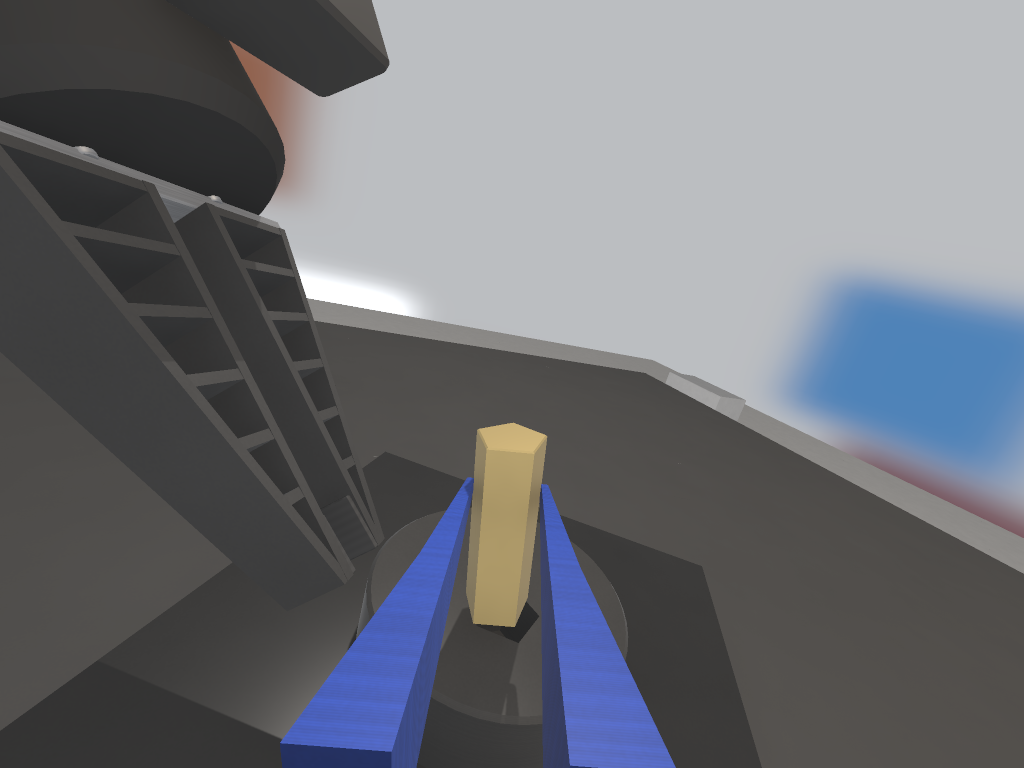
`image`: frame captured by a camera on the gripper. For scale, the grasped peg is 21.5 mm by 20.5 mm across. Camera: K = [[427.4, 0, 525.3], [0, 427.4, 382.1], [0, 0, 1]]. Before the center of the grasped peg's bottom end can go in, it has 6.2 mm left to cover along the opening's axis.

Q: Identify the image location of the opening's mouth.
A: (505, 611)

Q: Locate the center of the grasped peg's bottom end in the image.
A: (496, 603)

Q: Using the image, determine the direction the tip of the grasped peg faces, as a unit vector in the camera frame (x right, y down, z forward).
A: [-0.10, 0.95, 0.29]

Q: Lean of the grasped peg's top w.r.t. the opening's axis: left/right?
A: Left

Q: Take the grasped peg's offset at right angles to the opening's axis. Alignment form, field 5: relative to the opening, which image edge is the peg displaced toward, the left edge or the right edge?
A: Left edge

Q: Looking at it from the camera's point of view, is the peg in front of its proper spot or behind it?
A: front

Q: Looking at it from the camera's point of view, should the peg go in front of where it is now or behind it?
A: behind

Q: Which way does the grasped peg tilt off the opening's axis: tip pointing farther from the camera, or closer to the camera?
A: Farther

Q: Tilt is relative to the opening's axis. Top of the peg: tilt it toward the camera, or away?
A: Away

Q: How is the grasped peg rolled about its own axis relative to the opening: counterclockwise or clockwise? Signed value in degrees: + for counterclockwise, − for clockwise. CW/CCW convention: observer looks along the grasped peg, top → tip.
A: 11.9

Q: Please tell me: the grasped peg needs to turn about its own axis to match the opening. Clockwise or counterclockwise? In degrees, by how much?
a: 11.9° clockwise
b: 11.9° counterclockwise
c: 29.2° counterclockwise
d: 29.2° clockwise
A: a
